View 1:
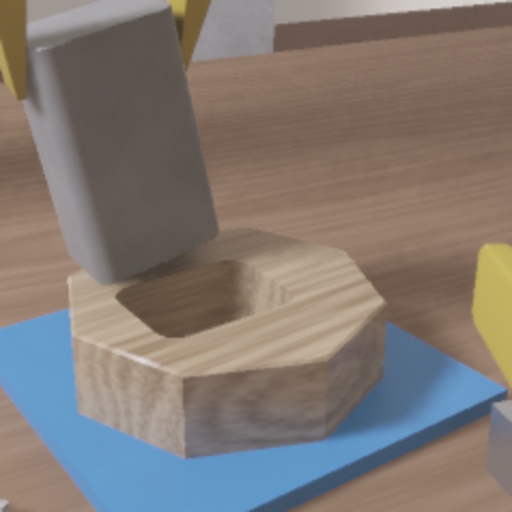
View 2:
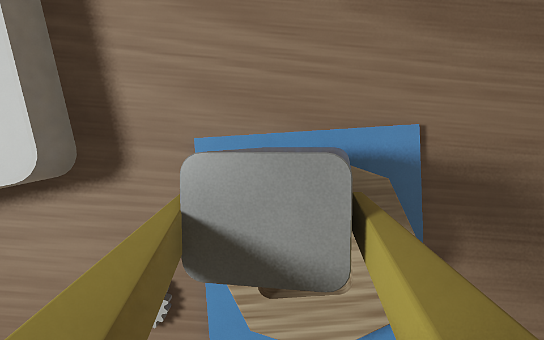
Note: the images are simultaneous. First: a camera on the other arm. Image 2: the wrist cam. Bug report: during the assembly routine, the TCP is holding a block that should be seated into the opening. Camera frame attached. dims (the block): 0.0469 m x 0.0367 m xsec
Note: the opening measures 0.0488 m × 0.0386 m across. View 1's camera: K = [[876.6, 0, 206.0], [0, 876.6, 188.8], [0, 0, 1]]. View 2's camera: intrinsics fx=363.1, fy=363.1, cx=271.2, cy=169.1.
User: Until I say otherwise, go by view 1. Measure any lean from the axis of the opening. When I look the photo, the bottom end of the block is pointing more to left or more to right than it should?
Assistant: right
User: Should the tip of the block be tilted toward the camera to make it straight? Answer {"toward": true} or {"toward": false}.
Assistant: {"toward": true}
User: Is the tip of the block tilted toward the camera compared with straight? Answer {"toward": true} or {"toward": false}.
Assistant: {"toward": false}
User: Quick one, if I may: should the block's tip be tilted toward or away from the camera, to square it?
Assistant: Toward
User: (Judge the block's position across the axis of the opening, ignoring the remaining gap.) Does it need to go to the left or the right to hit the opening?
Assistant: right
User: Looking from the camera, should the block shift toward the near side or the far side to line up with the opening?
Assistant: Near side
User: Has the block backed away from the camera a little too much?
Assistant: Yes
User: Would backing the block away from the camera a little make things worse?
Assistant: Yes
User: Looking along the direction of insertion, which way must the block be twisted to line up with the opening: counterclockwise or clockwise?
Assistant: counterclockwise
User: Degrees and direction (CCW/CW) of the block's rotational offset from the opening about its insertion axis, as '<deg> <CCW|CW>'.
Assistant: 4 CW
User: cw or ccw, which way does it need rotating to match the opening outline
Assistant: ccw
